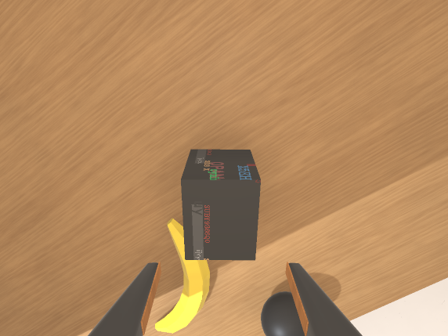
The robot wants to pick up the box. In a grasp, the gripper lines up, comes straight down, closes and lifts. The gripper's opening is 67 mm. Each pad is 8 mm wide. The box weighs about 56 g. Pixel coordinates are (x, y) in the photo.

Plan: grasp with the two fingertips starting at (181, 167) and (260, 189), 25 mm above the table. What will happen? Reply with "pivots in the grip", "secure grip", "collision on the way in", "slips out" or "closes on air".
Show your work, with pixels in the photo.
Way in: clear.
The fingers overlap it by 44 mm from their tips.
Width at the pads: 55 mm
Once gripped, the pads press on it about 15° from head-on.
Weight: about 56 g
Center of mass: (220, 200), 15 mm horizontally from the middle of where it's gripped
The pads can hold that.
Answer: secure grip
